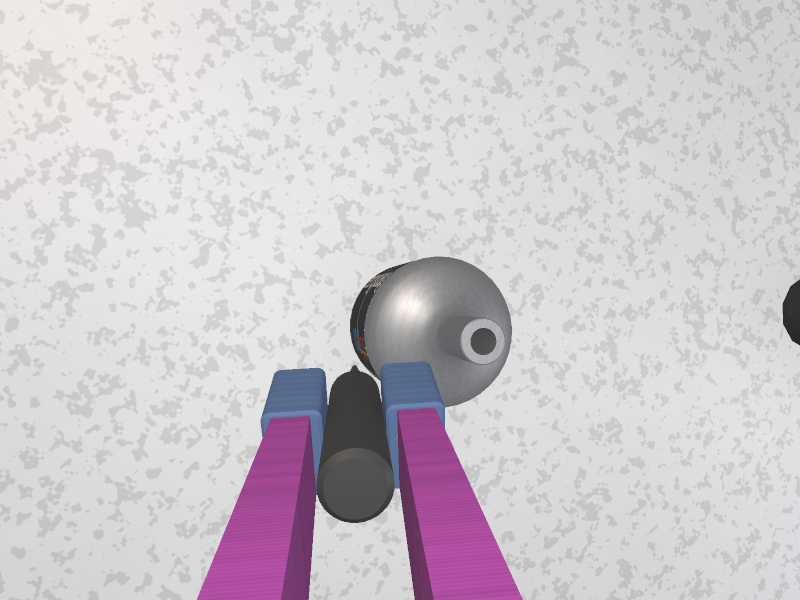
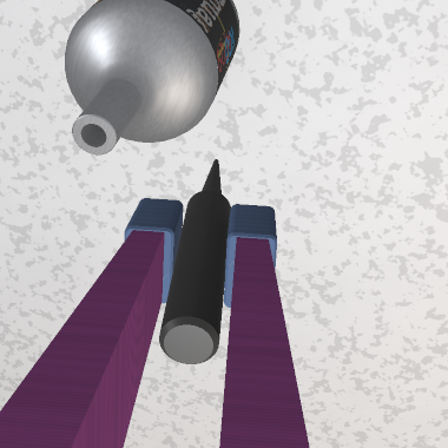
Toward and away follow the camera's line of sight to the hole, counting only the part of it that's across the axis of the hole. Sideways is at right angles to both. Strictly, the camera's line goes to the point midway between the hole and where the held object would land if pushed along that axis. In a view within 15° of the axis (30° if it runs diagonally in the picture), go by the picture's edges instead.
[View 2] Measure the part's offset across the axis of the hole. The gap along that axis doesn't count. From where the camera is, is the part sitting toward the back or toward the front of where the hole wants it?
front

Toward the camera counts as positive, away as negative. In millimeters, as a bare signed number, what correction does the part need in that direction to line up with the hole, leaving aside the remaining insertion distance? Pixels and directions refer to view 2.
-20.5

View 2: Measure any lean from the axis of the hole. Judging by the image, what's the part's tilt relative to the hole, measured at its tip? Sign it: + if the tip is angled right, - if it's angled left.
-4°

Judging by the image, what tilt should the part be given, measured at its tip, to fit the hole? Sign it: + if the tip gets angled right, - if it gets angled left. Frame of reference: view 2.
4°

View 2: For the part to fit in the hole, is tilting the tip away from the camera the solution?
No

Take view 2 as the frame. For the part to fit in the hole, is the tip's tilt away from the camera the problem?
Yes

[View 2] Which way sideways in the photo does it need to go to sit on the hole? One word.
left

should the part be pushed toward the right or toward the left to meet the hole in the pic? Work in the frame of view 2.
toward the left

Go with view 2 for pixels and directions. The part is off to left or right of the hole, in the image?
Right
